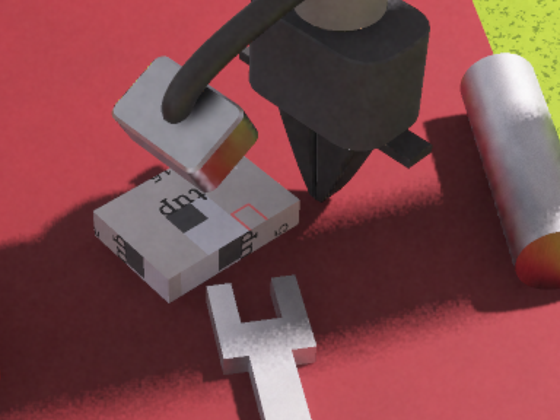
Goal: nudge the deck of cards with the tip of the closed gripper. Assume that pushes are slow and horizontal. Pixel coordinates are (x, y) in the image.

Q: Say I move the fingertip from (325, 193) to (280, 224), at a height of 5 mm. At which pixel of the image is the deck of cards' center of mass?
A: (196, 217)

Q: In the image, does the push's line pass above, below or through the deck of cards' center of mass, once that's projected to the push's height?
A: Below it

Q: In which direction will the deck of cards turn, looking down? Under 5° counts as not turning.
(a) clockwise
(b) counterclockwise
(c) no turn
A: a
